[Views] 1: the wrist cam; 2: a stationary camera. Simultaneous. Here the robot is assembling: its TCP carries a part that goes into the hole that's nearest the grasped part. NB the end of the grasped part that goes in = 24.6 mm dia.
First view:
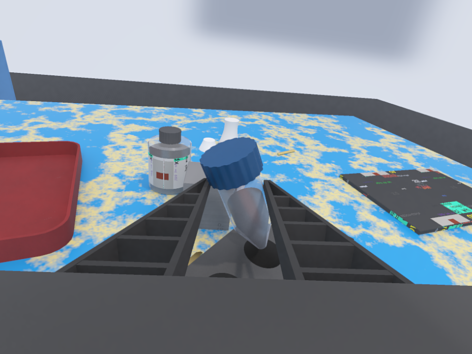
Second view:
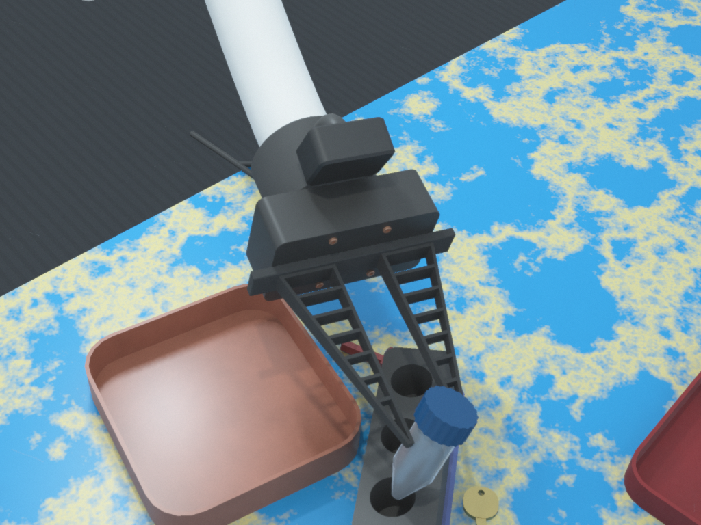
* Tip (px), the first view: [261, 245]
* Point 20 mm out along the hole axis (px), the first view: [272, 228]
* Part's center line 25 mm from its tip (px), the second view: [415, 464]
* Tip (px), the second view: [396, 495]
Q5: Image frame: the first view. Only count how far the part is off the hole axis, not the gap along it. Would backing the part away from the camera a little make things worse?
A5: Yes
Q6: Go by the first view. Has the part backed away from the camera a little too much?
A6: Yes
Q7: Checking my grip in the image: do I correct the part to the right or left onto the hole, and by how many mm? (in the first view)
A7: Right, 2.3 mm
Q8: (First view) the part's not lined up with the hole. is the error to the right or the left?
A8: to the left
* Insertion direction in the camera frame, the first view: [-0.22, 0.83, 0.51]
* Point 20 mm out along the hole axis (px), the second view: [390, 477]
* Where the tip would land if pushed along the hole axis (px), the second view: [397, 498]
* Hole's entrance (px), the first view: [263, 251]
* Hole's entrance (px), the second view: [392, 496]
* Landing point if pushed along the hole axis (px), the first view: [260, 249]
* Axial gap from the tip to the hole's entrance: 3.2 mm
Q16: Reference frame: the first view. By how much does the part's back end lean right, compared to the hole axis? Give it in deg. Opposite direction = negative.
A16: -29
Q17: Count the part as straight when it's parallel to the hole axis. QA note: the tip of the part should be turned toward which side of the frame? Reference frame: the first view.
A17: Left
